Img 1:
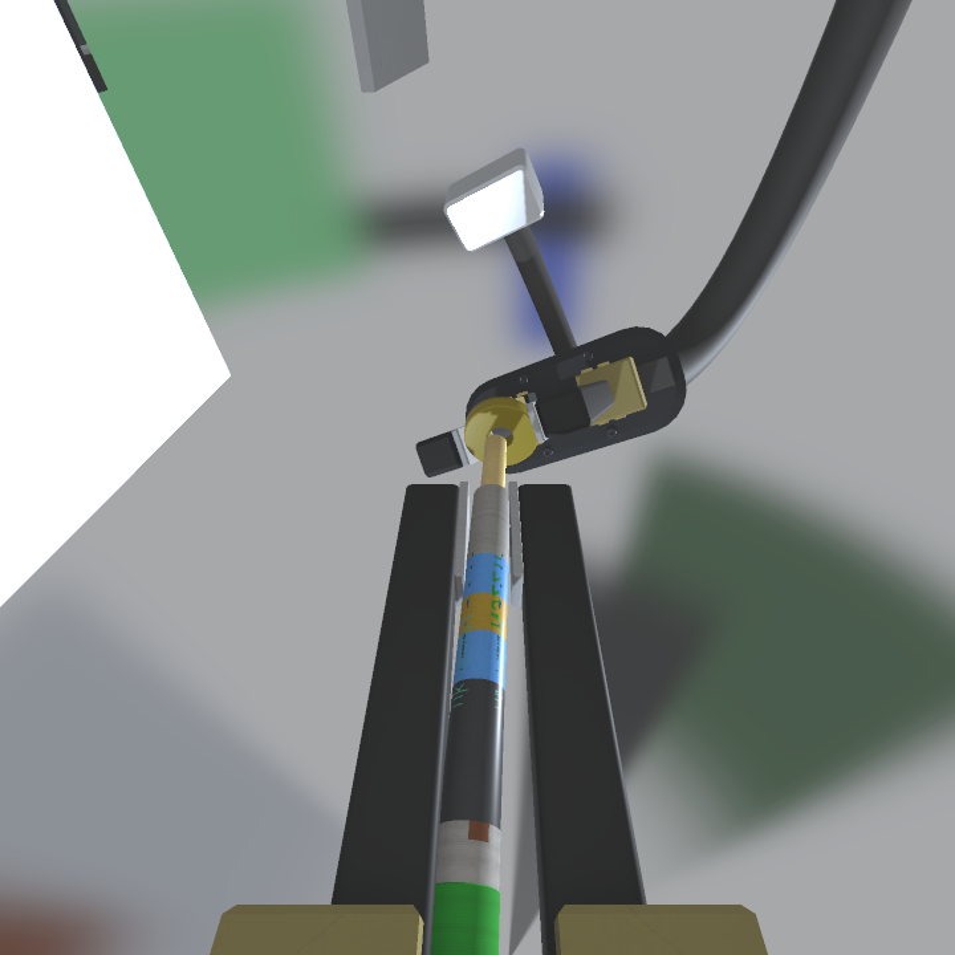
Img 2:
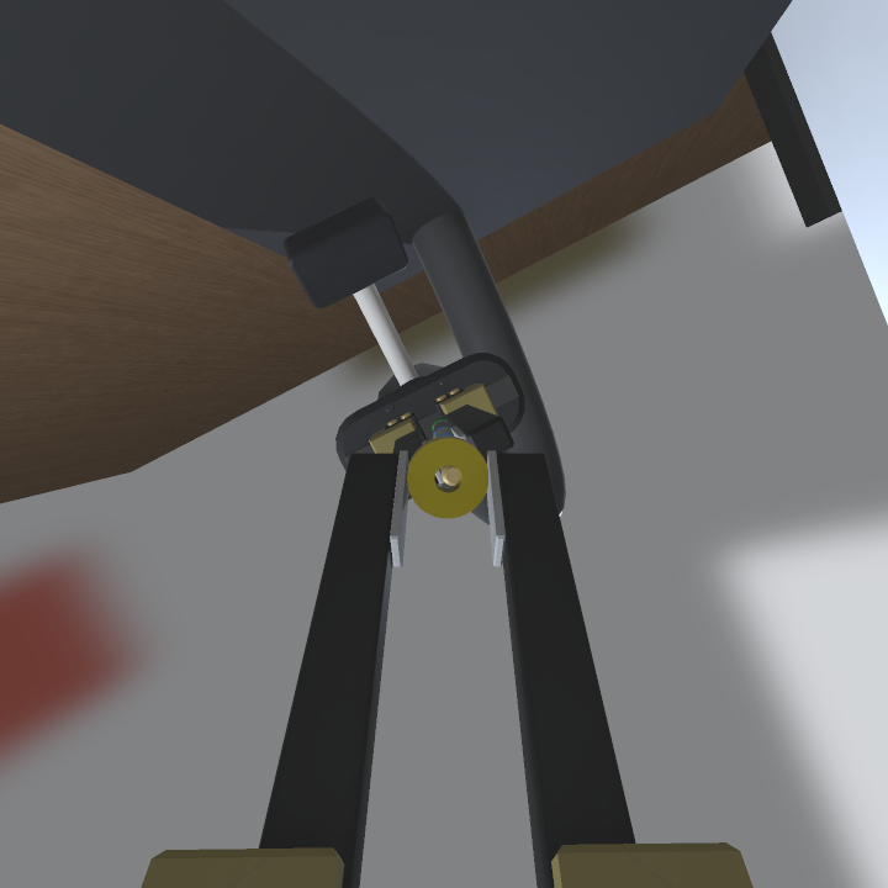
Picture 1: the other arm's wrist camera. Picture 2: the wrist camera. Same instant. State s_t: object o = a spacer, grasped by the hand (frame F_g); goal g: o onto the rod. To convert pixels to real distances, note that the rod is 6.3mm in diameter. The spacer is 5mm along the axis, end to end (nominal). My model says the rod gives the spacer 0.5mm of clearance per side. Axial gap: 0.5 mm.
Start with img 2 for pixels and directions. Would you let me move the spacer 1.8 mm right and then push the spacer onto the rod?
Yes. It's already straight, so go ahead.
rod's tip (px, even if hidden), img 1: (495, 441)
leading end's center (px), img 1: (501, 437)
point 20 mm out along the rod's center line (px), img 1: (498, 403)
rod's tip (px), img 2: (453, 475)
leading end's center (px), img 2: (447, 475)
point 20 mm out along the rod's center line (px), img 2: (458, 494)
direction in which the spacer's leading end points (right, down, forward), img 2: [-0.08, -0.15, 0.99]
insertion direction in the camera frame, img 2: [-0.05, -0.15, 0.99]
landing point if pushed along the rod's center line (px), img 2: (447, 474)
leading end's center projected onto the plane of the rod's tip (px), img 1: (501, 438)
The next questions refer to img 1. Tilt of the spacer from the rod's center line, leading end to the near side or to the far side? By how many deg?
0.7° to the near side
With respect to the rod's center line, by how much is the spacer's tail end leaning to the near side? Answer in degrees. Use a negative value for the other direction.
-0.7
